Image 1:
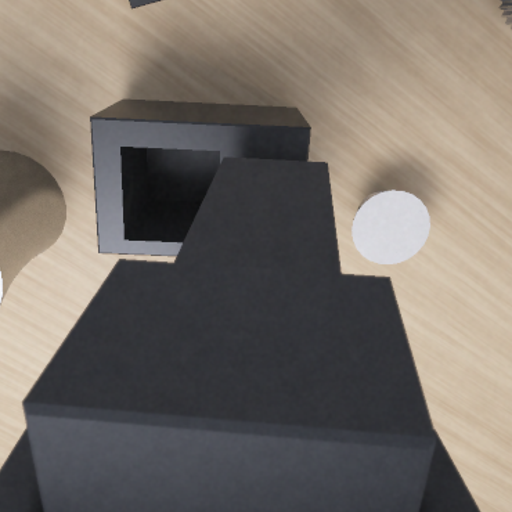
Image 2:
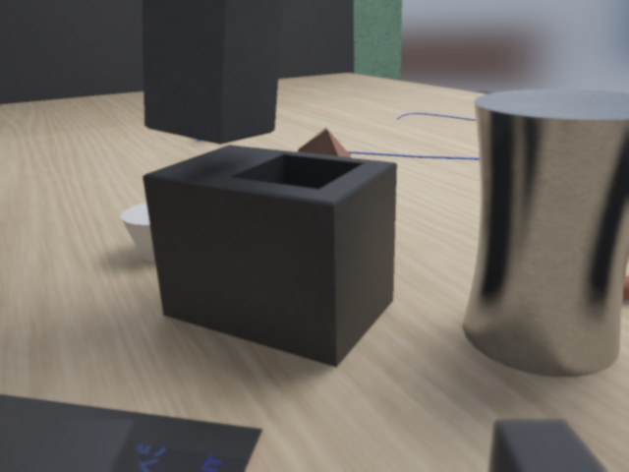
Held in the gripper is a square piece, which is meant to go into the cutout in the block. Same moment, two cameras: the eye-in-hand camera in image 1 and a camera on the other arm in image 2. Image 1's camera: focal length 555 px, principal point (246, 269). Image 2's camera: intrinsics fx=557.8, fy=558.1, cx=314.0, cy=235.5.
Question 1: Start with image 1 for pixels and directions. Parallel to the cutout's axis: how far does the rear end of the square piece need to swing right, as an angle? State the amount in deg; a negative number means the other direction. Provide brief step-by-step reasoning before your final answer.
Leading end at (273, 207)
50 mm back along its center line: (263, 272)
If it were straight, that would be at (282, 260)
The difference has a component of 16.0 px left
At about 3.68 px/mm, that's 16.0 / 3.68 = 4.3 mm
Its rear end leans asin(4.3 / 50) = 5° that way, so its leading end points right
Final answer: 5

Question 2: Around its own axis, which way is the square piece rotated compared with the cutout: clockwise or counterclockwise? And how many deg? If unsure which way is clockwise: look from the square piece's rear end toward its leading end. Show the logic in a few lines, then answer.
Across its leading end, its midline runs from (227, 204) to (319, 209)
Matched to the cutout, that would run from (227, 203) to (319, 210)
So it's rolled about 1° counterclockwise
Final answer: Counterclockwise, 1°

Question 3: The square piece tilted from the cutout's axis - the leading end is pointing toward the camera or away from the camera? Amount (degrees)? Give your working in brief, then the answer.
Leading end at (273, 207)
50 mm back along its center line: (263, 272)
If it were straight, that would be at (282, 260)
The difference has a component of 14.6 px away from the camera
At about 3.43 px/mm, that's 14.6 / 3.43 = 4.3 mm
Its rear end leans asin(4.3 / 50) = 5° that way, so its leading end points toward the camera
Final answer: Toward, 5°

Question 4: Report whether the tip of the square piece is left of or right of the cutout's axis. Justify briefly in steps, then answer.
Leading end at (273, 207), cutout at (170, 197)
Gap along the axis ≈ 11.4 mm
Pushed straight in, it lands at (271, 198)
Its miss has a component of 100.2 px right
Scale that way ≈ 2.71 px/mm
Offset = 100.2 / 2.71 = 37.0 mm
Final answer: Right
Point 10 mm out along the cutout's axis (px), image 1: (167, 204)
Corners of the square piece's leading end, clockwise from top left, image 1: (227, 159), (323, 164), (315, 251), (226, 246)
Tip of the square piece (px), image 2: (211, 131)
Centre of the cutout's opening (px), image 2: (299, 169)
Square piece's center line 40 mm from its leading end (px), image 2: (214, 18)
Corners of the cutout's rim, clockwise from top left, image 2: (229, 177), (283, 154), (365, 162), (319, 189)
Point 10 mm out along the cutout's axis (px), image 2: (298, 142)
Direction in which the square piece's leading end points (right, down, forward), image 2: [-0.09, 0.93, 0.36]
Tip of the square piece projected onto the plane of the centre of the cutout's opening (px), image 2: (214, 160)
